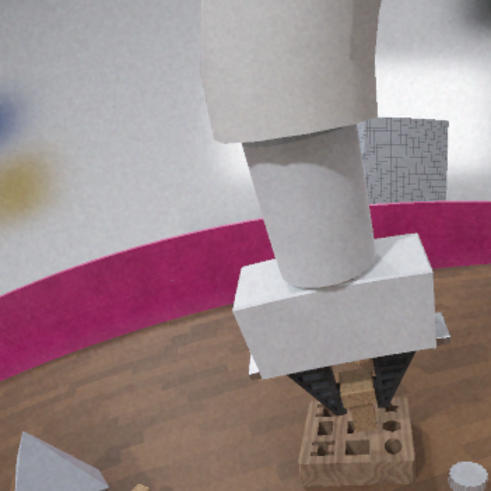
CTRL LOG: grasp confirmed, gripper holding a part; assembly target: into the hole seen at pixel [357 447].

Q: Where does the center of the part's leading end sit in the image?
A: (365, 422)

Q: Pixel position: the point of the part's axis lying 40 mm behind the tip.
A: (356, 382)

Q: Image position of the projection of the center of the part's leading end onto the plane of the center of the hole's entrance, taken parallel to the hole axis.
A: (366, 440)

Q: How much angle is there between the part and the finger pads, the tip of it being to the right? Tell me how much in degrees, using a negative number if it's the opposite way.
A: 0

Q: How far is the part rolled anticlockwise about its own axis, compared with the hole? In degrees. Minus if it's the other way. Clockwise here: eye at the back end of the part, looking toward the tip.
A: +5

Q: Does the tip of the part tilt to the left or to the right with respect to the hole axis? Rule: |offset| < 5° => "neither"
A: Right

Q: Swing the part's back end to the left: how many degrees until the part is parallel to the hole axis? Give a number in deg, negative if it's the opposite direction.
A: -7

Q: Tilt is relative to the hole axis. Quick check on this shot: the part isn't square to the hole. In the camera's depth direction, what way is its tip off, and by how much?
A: Away from the camera, 17°

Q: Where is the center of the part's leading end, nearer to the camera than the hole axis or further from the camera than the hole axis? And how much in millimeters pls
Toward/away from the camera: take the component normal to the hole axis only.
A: Further, 7.4 mm

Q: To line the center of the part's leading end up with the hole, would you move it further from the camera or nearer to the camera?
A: Nearer

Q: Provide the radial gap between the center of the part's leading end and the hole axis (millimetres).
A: 9.8 mm
